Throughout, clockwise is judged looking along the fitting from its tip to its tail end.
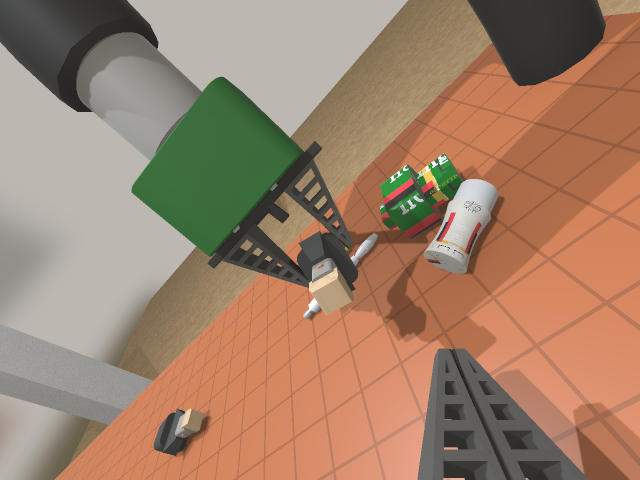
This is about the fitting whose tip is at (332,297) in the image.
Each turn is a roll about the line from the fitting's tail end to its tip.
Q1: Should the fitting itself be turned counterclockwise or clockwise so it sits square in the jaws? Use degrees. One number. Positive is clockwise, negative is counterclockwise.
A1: -16
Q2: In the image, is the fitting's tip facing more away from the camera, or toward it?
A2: toward
